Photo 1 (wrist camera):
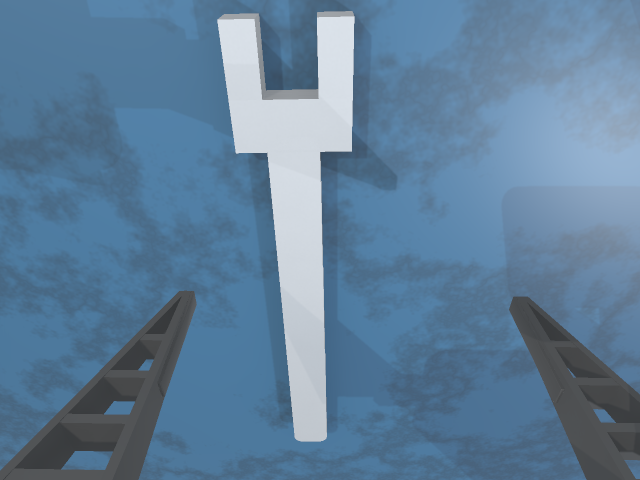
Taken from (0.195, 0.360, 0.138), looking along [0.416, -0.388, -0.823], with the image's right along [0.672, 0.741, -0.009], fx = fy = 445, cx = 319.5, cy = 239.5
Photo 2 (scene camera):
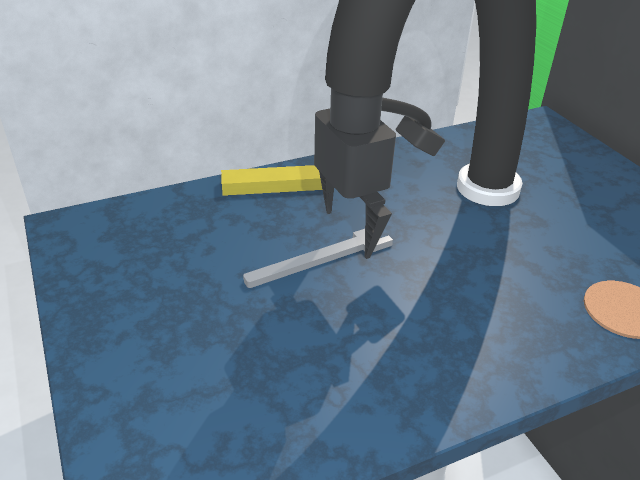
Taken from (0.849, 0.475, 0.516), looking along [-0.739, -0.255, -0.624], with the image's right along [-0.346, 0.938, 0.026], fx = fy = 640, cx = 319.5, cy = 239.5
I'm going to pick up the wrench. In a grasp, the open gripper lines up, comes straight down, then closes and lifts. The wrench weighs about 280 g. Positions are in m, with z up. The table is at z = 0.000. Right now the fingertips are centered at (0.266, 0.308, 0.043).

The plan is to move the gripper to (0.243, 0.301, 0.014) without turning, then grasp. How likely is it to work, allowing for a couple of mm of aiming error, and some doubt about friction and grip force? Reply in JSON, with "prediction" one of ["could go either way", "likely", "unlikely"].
{"prediction": "unlikely"}

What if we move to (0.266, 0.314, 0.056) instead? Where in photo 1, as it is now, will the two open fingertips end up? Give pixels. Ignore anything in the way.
(198, 321) and (550, 326)

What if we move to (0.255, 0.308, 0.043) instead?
(164, 275) and (491, 281)

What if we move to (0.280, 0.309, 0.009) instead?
(250, 254) and (501, 259)

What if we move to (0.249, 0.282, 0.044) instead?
(92, 312) and (402, 317)
